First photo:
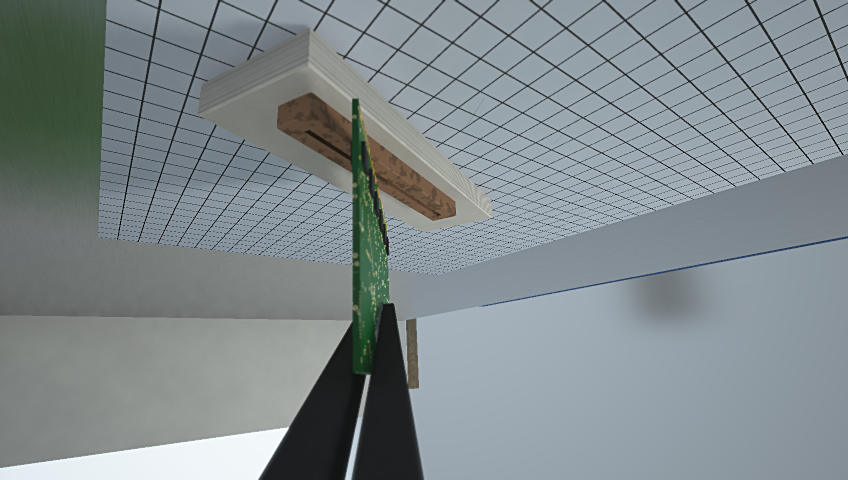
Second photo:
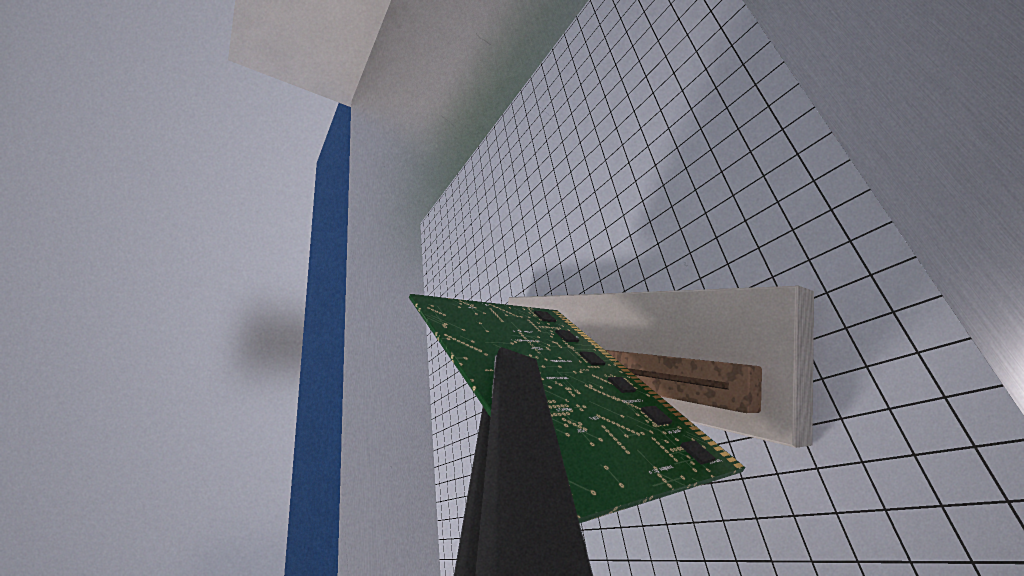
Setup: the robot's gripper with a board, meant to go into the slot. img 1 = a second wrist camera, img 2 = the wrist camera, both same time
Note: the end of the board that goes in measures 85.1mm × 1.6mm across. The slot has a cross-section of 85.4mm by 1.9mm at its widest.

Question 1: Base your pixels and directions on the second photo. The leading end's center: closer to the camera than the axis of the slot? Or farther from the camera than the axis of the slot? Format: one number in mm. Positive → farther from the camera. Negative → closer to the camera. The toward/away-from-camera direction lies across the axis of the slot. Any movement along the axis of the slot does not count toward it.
-10.3
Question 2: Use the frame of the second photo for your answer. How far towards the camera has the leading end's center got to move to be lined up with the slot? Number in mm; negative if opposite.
-10.3
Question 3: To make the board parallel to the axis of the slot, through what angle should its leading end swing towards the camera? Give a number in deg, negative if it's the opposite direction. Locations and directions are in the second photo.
2
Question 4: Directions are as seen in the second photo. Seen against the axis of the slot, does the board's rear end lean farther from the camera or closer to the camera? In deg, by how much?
Closer, 2 degrees
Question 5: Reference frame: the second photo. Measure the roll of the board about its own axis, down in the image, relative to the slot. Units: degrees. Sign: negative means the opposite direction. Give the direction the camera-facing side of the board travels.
29
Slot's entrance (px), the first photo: (389, 183)
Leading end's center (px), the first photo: (374, 178)
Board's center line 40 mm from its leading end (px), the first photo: (377, 292)
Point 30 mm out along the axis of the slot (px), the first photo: (391, 261)
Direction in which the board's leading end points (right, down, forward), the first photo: [-0.07, -0.94, 0.34]
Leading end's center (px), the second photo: (629, 373)
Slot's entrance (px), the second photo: (611, 368)
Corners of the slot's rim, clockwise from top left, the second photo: (539, 355), (722, 381), (722, 388), (539, 360)
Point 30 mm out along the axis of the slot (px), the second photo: (547, 364)
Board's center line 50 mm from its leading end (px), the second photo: (512, 374)
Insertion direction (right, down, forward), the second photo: [0.81, 0.15, 0.56]
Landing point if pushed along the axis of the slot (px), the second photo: (634, 373)
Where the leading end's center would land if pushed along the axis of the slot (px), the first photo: (374, 172)
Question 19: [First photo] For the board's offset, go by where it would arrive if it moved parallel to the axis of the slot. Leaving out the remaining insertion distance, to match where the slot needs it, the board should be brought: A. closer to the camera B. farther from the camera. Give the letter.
B
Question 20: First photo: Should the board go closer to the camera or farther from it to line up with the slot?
Farther
